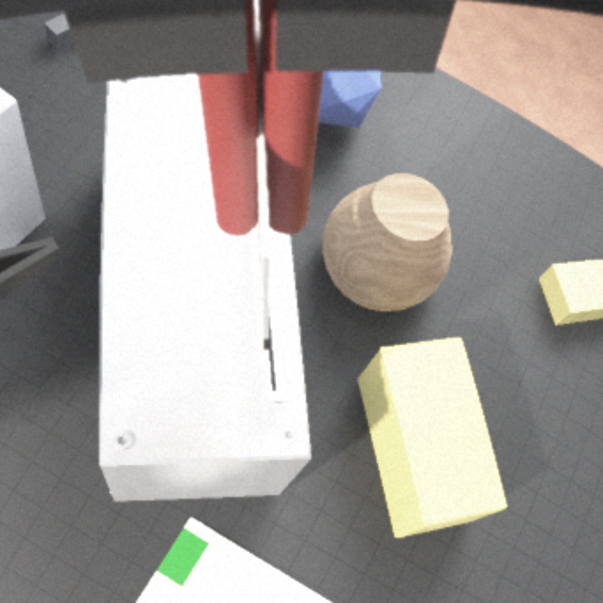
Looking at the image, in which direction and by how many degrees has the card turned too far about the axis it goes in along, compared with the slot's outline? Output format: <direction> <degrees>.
clockwise 1.8
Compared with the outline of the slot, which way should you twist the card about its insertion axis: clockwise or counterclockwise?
Twist it counterclockwise.
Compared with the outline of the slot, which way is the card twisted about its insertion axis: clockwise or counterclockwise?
It's twisted clockwise.
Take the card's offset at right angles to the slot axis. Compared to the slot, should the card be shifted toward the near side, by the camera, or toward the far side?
Toward the far side, 8.1 mm.
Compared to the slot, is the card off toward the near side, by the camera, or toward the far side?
Toward the near side, 8.1 mm.
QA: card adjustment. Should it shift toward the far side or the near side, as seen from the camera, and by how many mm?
Far side, 8.1 mm
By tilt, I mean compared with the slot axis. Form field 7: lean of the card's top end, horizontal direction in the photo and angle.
Left, 6.4°
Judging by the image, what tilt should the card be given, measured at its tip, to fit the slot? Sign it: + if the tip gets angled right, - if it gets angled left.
-6.4°
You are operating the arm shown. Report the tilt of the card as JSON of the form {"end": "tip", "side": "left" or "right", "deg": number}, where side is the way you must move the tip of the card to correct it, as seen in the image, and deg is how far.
{"end": "tip", "side": "left", "deg": 6.4}
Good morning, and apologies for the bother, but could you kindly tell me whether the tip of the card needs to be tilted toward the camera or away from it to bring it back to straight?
Toward
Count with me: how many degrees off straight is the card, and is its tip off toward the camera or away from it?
5.5 degrees, away from the camera.
